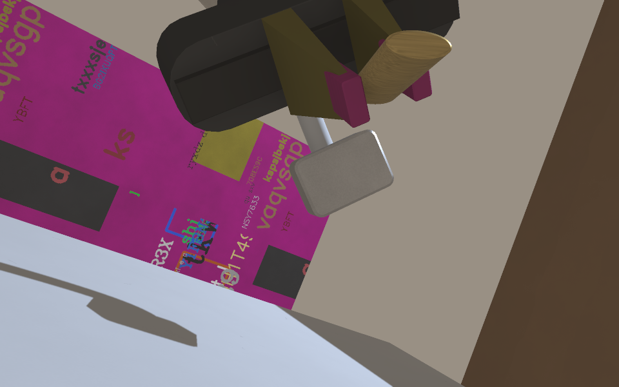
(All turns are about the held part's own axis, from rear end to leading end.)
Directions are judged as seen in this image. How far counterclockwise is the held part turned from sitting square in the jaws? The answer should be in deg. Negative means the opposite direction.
-26
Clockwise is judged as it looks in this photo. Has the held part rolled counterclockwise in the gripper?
No
